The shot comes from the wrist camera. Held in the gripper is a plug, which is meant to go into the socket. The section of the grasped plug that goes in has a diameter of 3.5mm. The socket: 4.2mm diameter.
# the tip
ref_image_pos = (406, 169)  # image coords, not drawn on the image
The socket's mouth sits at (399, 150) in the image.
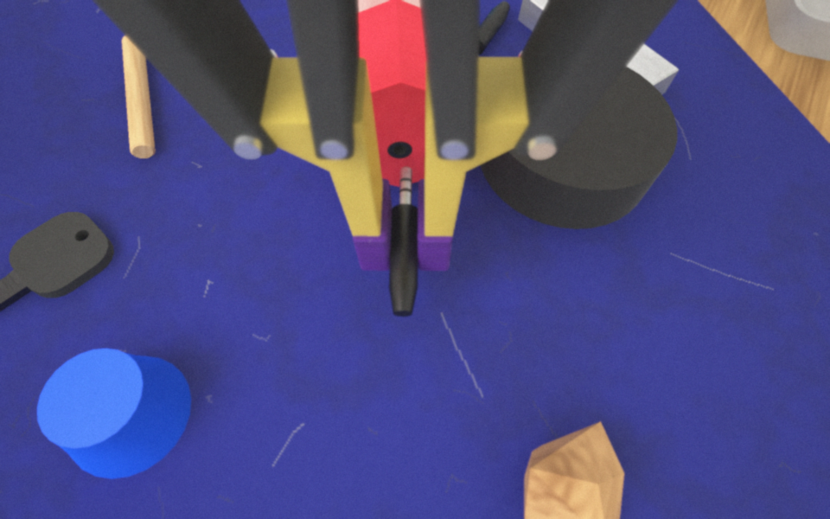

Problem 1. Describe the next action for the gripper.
Tilt the plug's rear end 4.0° right and 3.3° to the near side, pivoting on its tip. Move the plug 0.002 m left. Then push it straight in.
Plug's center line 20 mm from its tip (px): (404, 229)
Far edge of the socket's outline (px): (400, 154)
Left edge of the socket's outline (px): (392, 150)
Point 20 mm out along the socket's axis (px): (403, 206)
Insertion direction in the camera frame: [-0.06, -0.87, 0.48]
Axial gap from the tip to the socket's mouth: 0.007 m
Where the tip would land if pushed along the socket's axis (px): (405, 150)
